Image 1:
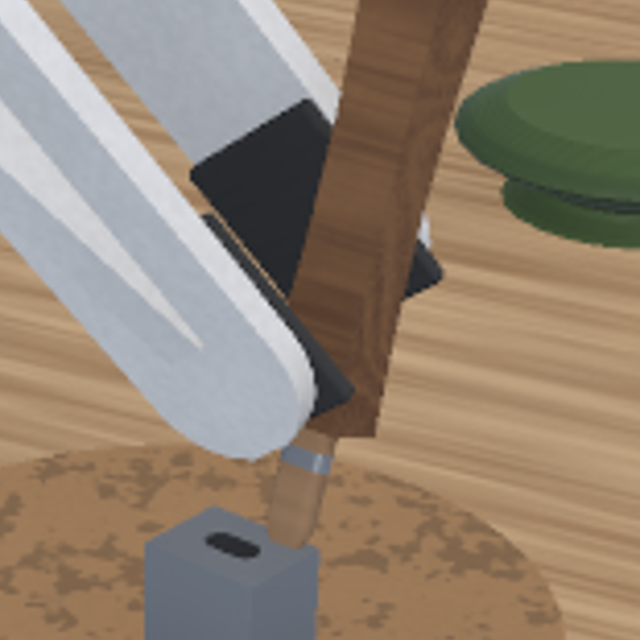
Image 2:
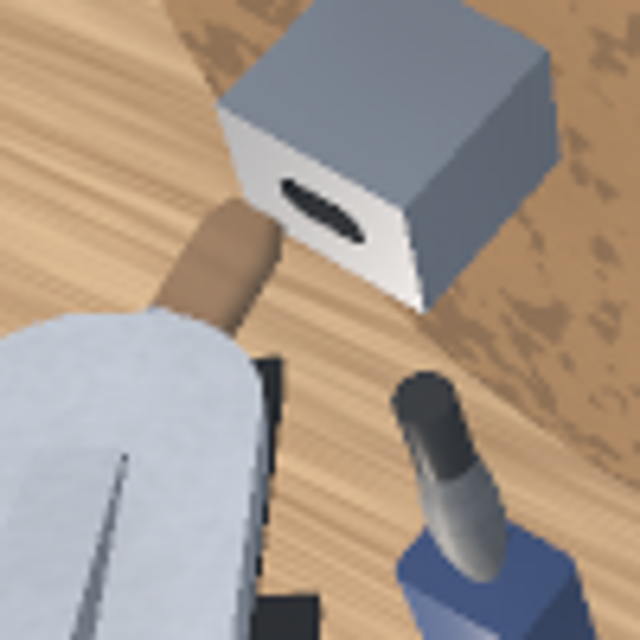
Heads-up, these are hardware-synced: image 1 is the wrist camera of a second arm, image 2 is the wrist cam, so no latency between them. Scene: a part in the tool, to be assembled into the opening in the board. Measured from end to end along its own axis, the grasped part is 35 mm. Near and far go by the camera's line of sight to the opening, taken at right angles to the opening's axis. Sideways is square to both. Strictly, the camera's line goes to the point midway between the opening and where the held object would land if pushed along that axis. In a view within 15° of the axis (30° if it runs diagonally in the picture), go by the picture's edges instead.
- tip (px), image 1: (284, 543)
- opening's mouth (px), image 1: (232, 545)
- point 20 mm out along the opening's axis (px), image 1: (241, 251)
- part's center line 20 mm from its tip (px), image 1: (363, 233)
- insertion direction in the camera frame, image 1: [-0.03, 0.83, 0.56]
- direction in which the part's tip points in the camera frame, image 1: [-0.24, 0.93, 0.28]
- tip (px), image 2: (259, 210)
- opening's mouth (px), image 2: (321, 211)
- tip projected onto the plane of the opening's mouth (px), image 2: (268, 200)
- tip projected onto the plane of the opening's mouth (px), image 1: (284, 551)
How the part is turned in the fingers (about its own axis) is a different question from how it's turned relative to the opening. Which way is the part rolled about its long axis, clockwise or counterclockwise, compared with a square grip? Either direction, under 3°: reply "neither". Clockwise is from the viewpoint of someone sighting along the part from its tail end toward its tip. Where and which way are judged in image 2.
clockwise
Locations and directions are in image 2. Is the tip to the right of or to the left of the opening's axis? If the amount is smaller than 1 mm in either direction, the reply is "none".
left
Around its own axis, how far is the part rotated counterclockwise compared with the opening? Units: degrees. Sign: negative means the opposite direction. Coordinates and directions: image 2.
-0.5
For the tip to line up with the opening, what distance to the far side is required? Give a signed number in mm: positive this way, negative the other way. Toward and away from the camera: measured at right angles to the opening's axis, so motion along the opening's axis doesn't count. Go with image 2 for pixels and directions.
-2.9
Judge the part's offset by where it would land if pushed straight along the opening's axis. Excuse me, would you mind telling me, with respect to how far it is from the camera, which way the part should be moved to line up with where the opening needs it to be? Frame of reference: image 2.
Nearer the camera
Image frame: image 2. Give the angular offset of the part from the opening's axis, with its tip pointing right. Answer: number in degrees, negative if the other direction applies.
-11.4
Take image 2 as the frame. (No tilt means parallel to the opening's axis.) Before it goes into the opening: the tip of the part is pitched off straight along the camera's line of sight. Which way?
Toward the lens
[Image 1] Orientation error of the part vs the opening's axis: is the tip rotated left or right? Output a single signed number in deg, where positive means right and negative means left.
-11.8
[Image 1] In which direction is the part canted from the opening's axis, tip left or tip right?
left
